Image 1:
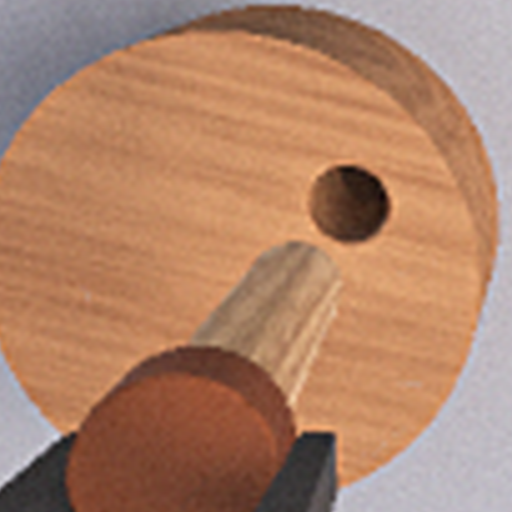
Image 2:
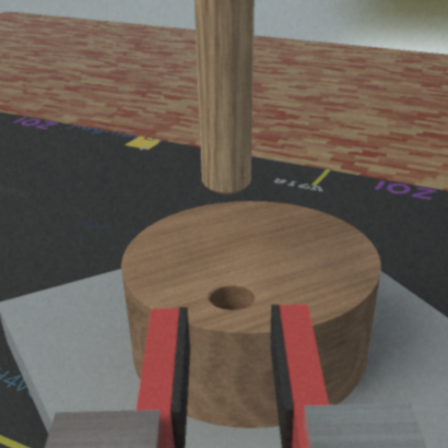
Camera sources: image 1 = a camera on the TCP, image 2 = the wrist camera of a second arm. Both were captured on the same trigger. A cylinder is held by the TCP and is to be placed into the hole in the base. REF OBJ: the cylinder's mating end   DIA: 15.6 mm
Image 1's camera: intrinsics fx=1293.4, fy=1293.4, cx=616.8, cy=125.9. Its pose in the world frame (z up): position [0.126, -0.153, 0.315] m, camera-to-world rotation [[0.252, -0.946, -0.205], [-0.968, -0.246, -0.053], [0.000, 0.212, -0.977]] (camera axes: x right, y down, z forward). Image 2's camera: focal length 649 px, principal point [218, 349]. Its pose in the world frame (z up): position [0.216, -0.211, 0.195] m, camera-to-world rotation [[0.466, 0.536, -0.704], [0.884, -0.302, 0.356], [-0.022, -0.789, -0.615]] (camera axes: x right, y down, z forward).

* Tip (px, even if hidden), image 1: [297, 285]
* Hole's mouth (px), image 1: [347, 205]
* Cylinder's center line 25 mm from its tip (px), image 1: [273, 321]
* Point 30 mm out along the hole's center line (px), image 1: [312, 251]
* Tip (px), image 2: [226, 183]
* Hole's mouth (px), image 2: [232, 296]
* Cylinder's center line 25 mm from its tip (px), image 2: [225, 109]
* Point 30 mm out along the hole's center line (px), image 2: [231, 219]
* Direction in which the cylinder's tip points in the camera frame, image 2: [0.02, 0.68, 0.73]
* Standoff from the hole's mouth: 41.8 mm
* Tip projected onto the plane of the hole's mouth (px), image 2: [228, 293]
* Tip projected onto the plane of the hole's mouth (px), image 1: [348, 215]
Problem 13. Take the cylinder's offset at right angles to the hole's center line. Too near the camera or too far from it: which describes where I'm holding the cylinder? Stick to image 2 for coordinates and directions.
Too far from it.
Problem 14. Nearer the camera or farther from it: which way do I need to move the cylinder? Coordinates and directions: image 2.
Nearer the camera.
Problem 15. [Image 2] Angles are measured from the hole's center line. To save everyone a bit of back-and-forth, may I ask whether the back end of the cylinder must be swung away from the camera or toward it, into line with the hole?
Away
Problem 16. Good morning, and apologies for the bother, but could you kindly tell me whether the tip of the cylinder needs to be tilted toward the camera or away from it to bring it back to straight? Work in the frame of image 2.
Toward
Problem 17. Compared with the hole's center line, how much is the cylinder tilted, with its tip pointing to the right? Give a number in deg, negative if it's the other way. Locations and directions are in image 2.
0
